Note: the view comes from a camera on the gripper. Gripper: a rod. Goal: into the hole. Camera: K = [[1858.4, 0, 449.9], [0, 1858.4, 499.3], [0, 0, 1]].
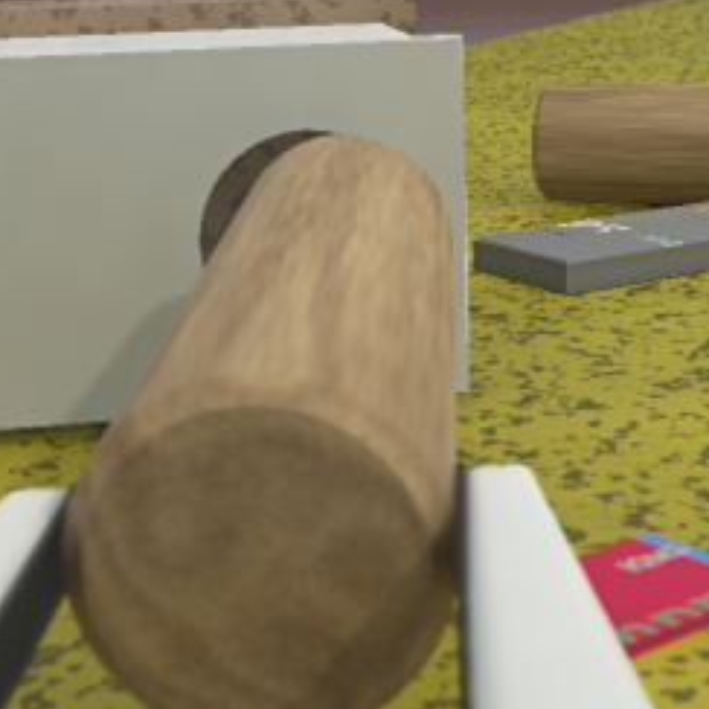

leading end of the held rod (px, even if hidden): (346, 240)
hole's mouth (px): (309, 240)
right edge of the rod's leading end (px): (438, 240)
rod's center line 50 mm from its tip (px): (325, 318)
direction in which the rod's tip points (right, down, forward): [0.00, -0.32, 0.95]
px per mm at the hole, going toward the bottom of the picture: 6.2
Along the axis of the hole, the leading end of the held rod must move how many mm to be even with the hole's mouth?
Hard to tell when looking along the axis: about 9 to 40 mm. A side view would settle it.
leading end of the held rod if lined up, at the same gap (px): (331, 270)
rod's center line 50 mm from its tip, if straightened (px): (409, 314)
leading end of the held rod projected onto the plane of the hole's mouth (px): (322, 212)
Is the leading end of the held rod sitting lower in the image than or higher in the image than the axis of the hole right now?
higher
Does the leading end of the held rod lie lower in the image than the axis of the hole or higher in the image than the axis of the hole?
higher
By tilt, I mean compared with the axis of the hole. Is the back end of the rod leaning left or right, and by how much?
Left, 12°
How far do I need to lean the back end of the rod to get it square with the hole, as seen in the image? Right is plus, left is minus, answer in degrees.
12°
